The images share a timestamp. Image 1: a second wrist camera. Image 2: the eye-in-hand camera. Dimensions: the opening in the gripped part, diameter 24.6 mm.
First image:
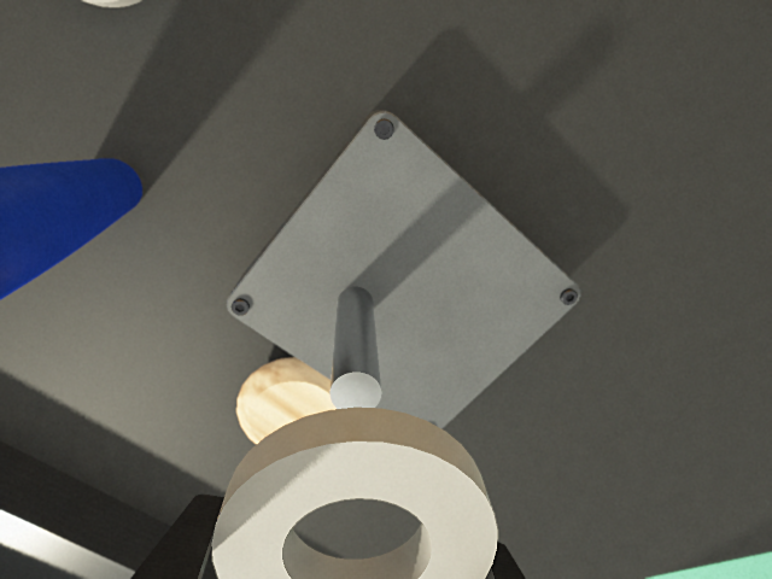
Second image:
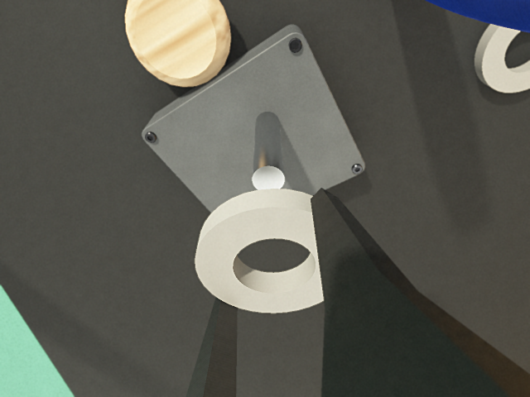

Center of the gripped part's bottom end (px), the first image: (357, 512)
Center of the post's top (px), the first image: (355, 394)
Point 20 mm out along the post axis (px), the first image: (356, 449)
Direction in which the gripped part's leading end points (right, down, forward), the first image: [-0.06, -0.38, 0.92]
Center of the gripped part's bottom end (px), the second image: (273, 247)
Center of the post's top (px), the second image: (268, 179)
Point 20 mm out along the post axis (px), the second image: (268, 210)
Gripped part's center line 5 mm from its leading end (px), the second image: (273, 259)
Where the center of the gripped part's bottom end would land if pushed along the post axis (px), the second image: (271, 181)
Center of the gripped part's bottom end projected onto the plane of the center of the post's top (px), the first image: (356, 389)
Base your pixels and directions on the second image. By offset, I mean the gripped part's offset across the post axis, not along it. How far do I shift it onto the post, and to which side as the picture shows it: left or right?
1.3 mm to the left
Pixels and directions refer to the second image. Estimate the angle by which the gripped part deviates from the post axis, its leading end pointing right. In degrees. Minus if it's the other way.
0
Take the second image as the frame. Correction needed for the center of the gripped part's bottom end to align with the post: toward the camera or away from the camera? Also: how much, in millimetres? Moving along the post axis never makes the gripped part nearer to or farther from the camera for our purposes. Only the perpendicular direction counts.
Toward, 0.7 mm
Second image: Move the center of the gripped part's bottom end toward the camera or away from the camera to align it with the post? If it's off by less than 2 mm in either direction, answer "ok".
ok
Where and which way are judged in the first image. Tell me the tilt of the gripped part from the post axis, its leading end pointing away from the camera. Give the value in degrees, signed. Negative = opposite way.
0
